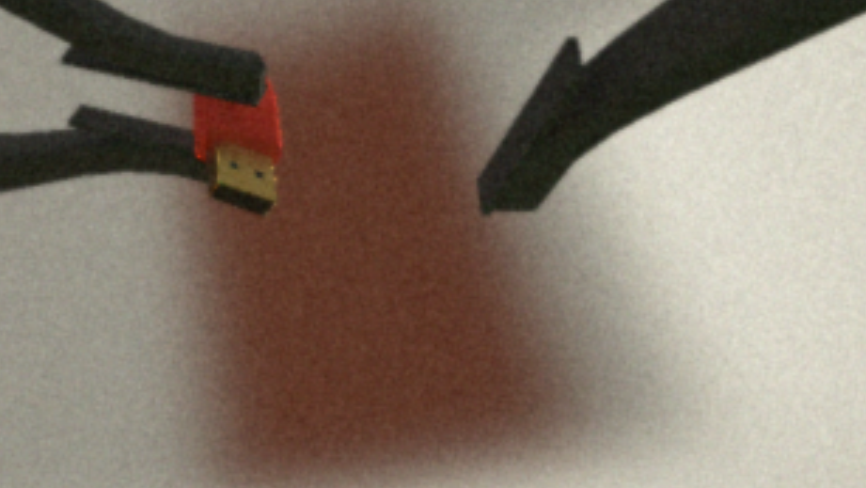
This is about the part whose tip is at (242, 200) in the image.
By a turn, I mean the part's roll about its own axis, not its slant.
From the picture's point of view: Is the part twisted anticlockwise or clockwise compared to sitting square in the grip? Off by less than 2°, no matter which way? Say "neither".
clockwise
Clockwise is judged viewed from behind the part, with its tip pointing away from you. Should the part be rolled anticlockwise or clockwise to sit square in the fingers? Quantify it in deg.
clockwise, 29.1°
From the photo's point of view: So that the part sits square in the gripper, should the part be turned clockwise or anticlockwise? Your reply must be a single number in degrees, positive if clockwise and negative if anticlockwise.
-29.1
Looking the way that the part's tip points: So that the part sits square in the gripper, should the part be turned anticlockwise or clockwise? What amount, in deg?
clockwise, 29.1°
